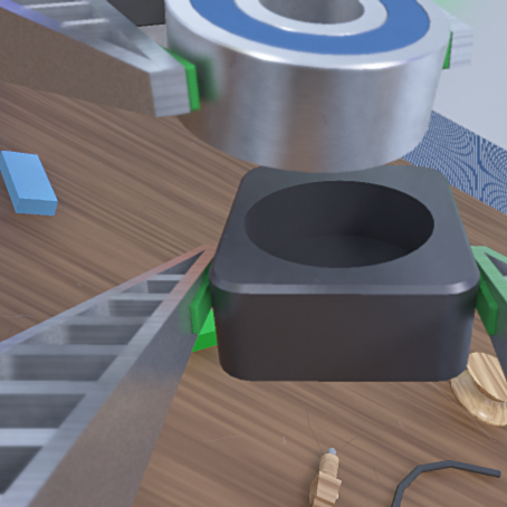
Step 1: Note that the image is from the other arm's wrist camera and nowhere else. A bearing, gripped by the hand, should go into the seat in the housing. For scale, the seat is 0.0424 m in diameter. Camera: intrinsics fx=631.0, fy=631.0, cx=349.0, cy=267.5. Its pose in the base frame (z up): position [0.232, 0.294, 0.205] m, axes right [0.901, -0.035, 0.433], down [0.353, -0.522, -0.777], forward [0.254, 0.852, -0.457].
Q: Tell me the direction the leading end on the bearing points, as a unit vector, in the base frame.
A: [0.31, 0.19, -0.93]

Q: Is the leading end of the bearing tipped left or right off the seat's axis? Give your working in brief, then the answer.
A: Leading end at (302, 100)
10 mm back along its center line: (308, 40)
If it were straight, that would be at (300, 36)
The difference has a component of 7.7 px right
At about 6.56 px/mm, that's 7.7 / 6.56 = 1.2 mm
Its back end leans asin(1.2 / 10) = 7° that way, so its leading end points left
Final answer: left

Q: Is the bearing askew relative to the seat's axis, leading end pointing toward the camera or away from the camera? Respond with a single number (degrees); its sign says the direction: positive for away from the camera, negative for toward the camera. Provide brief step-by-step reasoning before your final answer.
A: If it were straight, the bearing would be seen about 73° from end-on
It's seen about 63° from end-on
Its back end leans 73 - 63 = 10° toward the camera, so its leading end points away from the camera
Final answer: 10

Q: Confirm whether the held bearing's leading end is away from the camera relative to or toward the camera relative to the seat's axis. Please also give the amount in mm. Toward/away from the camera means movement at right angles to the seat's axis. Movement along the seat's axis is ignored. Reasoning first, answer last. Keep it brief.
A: Leading end at (302, 100), seat at (339, 218)
Gap along the axis ≈ 33.9 mm
Pushed straight in, it lands at (308, 277)
Its miss has a component of 57.9 px toward the camera
Scale that way ≈ 2.38 px/mm
Offset = 57.9 / 2.38 = 24.3 mm
Final answer: 24.3 mm toward

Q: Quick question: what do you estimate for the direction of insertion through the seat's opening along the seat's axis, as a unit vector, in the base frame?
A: [0.43, 0.00, -0.90]

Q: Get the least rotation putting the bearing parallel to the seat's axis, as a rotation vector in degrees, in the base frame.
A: [-10, -7, -5]

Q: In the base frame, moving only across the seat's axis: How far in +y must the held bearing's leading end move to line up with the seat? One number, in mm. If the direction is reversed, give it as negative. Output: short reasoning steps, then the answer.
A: Move right ≈ 6.6 mm, along [0.90, 0.00, 0.43]
Move away from the camera ≈ 24.4 mm, along [0.00, 1.00, 0.00]
y: 6.6 × 0.0 + 24.4 × 1.0 = 24.4 mm
Final answer: 24.4

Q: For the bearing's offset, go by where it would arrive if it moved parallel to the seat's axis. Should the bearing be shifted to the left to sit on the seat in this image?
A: No

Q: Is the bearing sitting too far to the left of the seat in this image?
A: Yes

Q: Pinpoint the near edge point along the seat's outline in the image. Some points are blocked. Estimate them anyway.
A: (342, 268)

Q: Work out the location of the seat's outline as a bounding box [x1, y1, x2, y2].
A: [243, 180, 434, 267]

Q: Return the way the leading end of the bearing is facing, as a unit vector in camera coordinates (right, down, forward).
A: [-0.13, 0.74, 0.66]

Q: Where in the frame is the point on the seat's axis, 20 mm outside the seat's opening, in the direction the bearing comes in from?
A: (339, 132)
